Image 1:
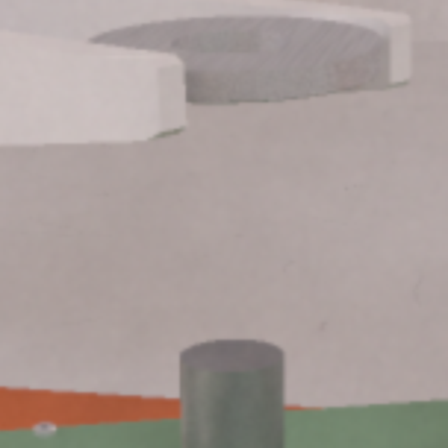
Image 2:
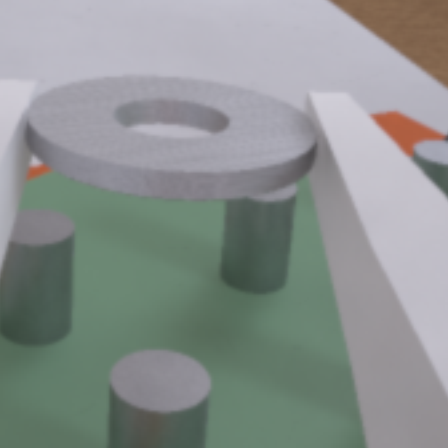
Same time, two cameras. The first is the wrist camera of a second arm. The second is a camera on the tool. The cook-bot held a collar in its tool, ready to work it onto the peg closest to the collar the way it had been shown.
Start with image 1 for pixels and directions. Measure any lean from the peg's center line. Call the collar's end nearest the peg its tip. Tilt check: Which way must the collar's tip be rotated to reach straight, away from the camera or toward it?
The tip must be rotated 2° toward the camera.

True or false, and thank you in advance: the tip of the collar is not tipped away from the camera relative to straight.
False

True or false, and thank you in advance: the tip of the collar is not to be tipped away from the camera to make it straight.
True
